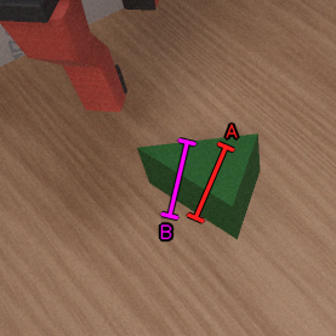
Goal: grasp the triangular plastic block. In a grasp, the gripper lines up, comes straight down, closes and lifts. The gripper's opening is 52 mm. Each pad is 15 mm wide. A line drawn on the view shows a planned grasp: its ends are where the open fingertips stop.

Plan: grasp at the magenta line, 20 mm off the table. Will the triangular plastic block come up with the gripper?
Yes.
